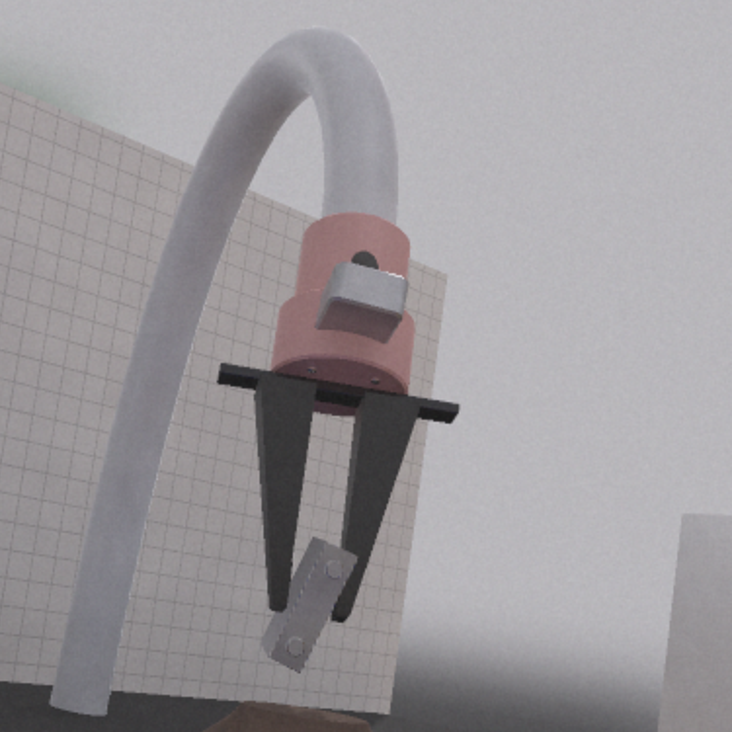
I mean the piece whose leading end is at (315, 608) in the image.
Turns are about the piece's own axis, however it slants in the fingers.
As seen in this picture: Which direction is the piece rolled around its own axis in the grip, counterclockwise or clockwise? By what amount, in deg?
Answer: 17° clockwise

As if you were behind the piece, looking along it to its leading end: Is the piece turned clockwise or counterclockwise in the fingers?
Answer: counterclockwise

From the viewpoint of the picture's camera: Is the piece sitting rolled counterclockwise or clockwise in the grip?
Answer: clockwise

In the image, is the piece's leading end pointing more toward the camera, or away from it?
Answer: toward
